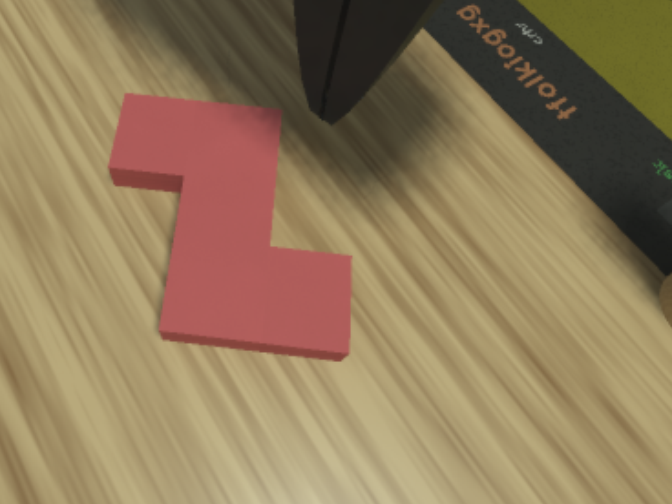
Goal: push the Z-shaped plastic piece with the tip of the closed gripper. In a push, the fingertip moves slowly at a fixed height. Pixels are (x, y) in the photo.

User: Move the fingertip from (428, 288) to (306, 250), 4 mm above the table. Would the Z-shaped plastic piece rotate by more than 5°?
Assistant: No
